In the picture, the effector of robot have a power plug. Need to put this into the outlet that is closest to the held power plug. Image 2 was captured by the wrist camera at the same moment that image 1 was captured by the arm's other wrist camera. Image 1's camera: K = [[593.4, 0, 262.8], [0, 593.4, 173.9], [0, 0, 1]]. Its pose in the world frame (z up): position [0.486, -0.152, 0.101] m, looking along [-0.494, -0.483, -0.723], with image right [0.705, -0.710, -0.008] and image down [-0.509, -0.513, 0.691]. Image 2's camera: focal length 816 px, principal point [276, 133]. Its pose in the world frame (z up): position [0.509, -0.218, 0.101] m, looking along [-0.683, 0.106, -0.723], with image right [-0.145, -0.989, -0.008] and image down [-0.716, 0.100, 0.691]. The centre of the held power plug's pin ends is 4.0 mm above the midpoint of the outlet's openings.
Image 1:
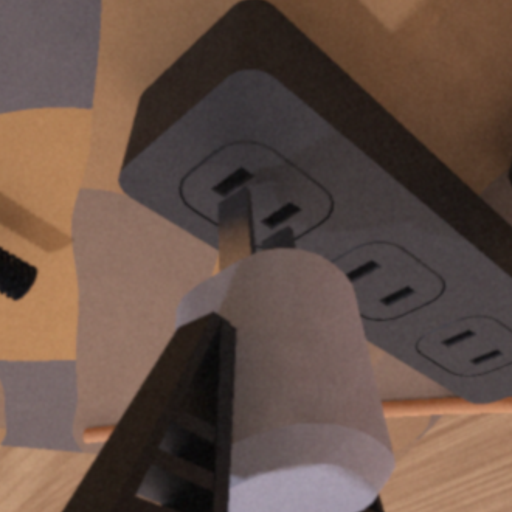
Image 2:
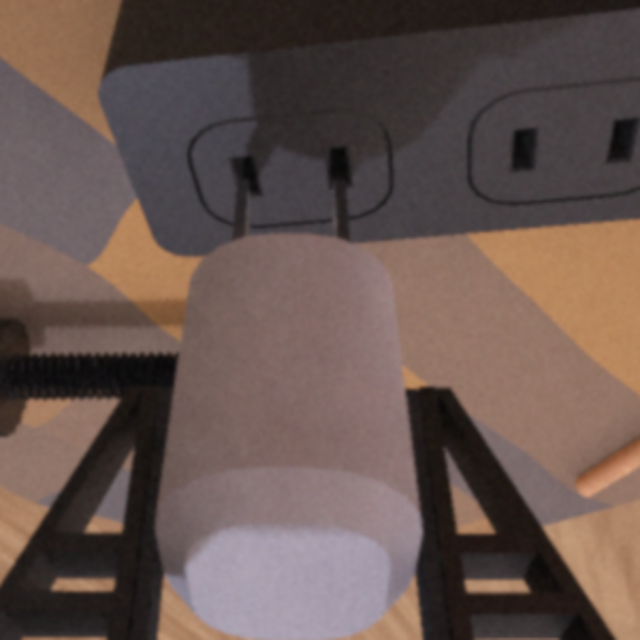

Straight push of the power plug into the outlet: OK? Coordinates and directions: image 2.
No. Swing the power plug's tail end 6 degrees away from the camera, pivoting on its tip. Roll it 8 degrees counterclockwise, as seen from its tail end. Then slide it straight in.

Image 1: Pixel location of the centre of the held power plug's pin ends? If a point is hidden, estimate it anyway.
[256, 215]

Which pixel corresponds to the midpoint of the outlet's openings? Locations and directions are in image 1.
[257, 199]

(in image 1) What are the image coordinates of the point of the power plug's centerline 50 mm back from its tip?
[283, 506]

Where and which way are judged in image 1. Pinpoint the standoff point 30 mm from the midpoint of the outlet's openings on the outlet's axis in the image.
[254, 342]

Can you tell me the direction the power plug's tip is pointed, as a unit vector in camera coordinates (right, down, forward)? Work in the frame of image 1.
[-0.07, -0.63, 0.77]

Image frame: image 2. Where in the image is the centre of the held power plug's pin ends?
[291, 195]

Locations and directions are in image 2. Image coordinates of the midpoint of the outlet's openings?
[291, 172]

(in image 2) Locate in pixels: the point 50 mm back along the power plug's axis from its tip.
[287, 587]

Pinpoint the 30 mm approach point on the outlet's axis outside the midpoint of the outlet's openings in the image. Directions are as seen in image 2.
[293, 369]

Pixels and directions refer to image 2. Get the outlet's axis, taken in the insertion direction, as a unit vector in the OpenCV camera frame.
[0.01, -0.69, 0.72]

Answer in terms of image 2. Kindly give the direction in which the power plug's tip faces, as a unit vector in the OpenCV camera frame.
[0.02, -0.61, 0.80]

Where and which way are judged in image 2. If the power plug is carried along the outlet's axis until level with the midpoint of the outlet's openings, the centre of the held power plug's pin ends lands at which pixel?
[291, 173]

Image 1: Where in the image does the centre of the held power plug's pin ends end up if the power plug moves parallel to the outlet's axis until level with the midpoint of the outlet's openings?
[256, 199]

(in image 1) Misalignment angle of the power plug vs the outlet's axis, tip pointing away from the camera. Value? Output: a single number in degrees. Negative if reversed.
5

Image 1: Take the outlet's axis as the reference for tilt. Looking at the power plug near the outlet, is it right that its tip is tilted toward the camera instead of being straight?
No
